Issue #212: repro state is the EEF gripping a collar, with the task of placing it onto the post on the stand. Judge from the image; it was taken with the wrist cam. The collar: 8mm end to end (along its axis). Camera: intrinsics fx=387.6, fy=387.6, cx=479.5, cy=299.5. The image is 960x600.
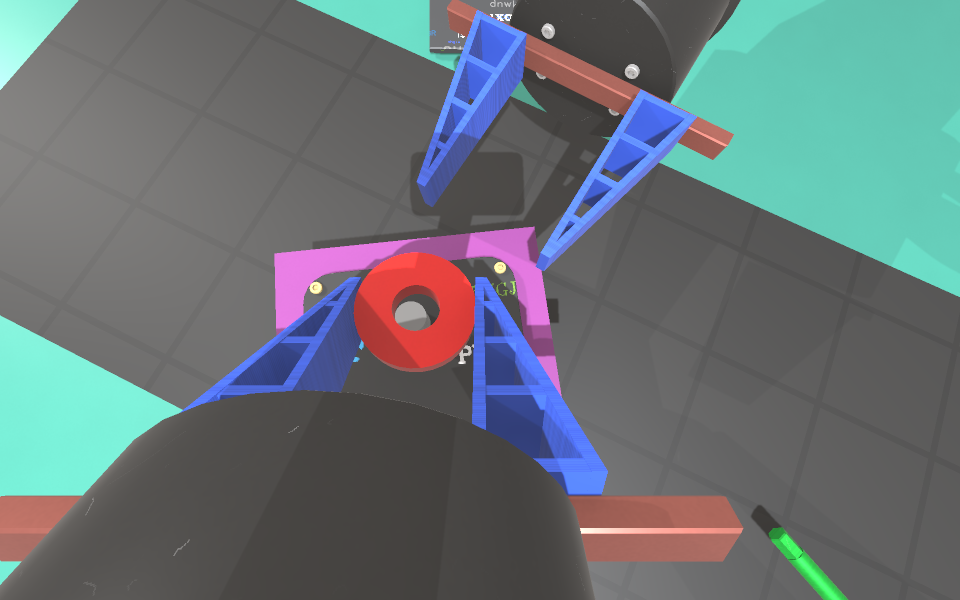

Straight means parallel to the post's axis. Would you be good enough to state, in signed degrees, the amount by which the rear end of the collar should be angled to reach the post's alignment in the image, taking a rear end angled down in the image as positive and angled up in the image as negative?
+7°
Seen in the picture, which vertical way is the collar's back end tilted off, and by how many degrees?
Up, 7°
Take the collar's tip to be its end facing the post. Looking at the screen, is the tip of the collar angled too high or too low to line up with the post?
Too low
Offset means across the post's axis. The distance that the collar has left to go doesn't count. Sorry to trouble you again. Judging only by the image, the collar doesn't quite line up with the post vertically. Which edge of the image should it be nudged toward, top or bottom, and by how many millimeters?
Top, 1.2 mm
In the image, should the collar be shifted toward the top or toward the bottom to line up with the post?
Toward the top
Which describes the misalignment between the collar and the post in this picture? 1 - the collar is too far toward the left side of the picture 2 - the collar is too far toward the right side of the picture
2
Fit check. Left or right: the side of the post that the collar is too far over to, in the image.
Right
